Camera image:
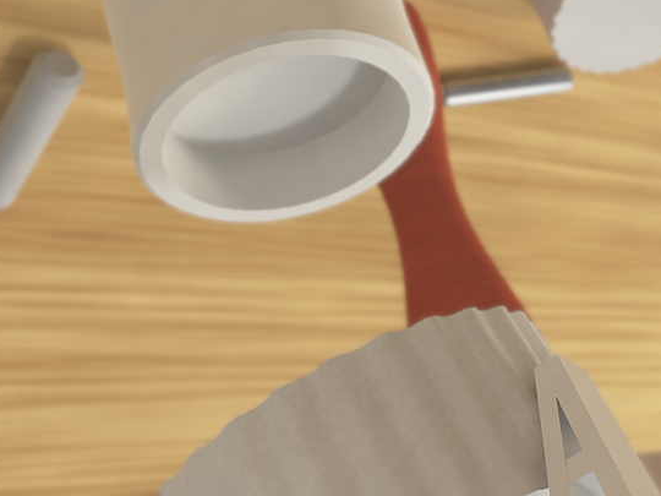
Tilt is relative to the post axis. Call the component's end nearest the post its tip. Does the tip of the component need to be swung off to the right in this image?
Yes.
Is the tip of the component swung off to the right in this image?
No.
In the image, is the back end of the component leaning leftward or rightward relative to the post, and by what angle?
Rightward, 12°
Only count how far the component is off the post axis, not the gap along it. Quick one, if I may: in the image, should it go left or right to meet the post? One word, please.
right
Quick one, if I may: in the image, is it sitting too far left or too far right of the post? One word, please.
left
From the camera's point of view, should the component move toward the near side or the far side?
Toward the near side.
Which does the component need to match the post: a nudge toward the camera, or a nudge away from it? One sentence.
It needs a nudge toward the camera.
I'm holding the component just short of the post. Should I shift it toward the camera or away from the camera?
I should shift it toward the camera.
